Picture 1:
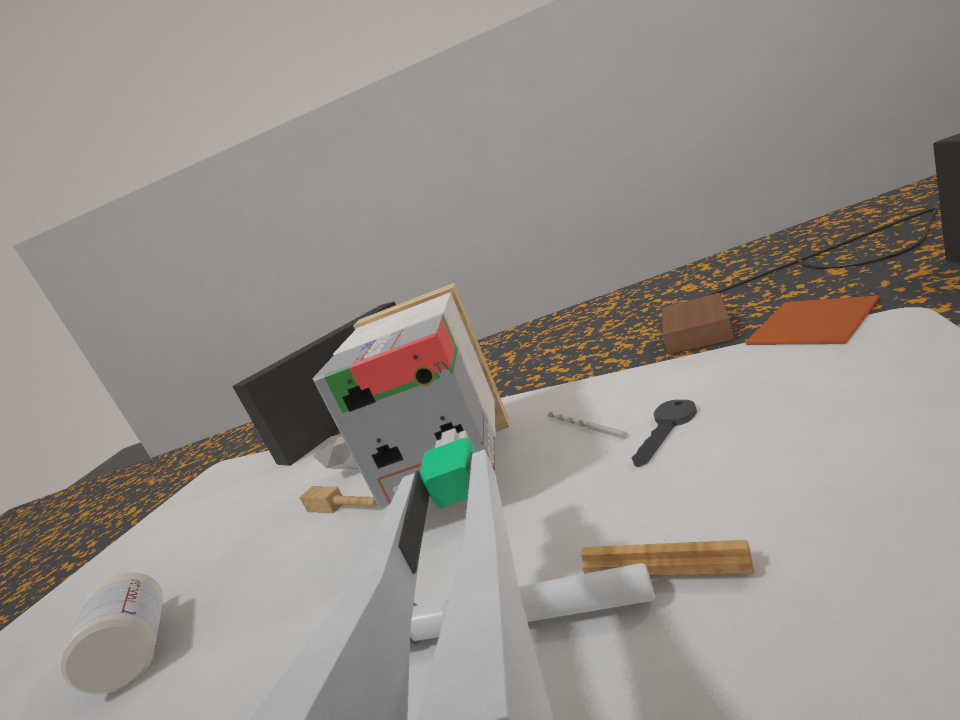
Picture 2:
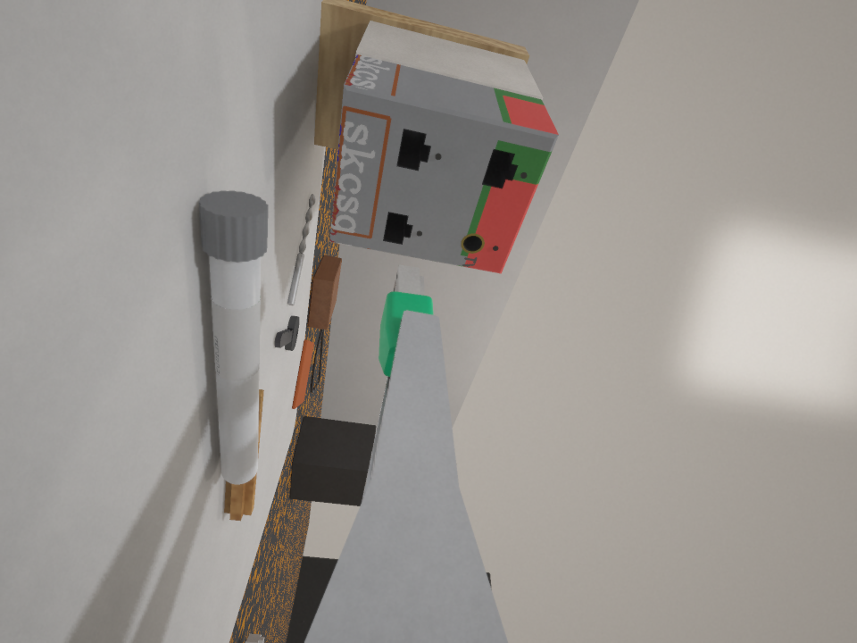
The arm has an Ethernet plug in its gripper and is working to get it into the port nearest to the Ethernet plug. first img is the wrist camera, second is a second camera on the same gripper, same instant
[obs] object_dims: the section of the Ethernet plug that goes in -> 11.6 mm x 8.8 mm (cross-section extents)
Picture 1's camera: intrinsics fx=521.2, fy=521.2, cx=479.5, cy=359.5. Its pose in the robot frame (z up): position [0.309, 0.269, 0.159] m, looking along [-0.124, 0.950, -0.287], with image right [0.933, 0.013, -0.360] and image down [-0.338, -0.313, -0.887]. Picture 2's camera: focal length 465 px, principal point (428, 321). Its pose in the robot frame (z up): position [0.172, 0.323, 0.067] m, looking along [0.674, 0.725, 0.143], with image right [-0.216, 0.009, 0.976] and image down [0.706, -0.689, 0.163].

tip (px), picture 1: (454, 443)
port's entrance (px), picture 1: (450, 435)
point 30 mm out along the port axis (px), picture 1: (444, 473)
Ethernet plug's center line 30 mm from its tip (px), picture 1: (451, 481)
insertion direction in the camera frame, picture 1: [0.01, -0.31, 0.95]
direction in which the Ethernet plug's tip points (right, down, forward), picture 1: [-0.02, -0.25, 0.97]
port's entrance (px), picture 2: (395, 228)
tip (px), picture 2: (405, 279)
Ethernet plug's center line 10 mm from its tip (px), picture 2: (405, 300)
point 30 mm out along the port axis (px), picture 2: (389, 282)
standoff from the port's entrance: 20.2 mm
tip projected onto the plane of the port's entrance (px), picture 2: (408, 243)
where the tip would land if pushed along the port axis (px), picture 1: (457, 420)

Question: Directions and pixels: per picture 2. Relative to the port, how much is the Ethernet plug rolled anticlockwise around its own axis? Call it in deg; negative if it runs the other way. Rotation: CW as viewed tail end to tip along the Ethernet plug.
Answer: 0

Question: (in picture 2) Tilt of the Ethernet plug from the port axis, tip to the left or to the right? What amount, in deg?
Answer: left, 3°

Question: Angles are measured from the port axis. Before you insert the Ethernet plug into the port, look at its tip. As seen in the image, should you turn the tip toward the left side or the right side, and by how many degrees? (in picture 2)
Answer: The right side, 3 degrees

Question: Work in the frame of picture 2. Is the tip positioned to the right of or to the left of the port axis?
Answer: right

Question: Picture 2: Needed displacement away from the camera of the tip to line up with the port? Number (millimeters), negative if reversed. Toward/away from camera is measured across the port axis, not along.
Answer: -5.7

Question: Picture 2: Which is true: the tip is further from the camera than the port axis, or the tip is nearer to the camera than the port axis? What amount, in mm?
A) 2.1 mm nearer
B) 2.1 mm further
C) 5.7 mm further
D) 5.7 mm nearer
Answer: C

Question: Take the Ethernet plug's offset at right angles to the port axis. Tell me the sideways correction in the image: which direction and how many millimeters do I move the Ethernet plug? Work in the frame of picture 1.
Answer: Left, 1.8 mm

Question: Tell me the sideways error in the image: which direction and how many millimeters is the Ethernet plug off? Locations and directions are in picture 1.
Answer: Right, 1.8 mm
